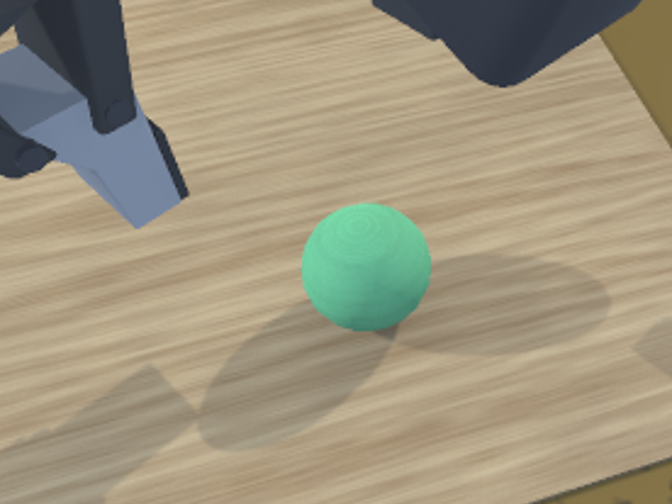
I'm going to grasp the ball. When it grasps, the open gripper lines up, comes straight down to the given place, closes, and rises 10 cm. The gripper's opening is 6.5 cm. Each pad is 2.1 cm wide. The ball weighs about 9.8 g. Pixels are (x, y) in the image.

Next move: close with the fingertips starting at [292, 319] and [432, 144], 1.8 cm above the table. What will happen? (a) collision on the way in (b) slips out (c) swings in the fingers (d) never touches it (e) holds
e
